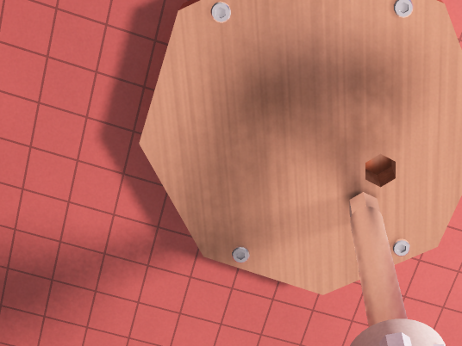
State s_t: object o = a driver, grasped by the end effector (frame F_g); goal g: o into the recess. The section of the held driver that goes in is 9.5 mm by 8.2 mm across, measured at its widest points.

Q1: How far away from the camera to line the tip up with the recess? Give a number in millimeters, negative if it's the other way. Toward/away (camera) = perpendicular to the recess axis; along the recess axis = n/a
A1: -9
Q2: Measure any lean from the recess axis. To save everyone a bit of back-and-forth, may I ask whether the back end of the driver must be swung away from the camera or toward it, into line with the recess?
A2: Toward
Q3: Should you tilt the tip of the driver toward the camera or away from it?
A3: away
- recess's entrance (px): [380, 170]
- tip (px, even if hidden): [363, 205]
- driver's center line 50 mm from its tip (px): [382, 295]
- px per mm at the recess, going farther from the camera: 3.3
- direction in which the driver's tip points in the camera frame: [-0.09, -0.55, 0.83]
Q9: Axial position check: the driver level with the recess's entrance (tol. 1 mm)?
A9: yes
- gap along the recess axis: 1 mm
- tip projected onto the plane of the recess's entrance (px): [363, 204]
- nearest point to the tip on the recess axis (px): [380, 171]
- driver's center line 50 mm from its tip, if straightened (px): [378, 276]
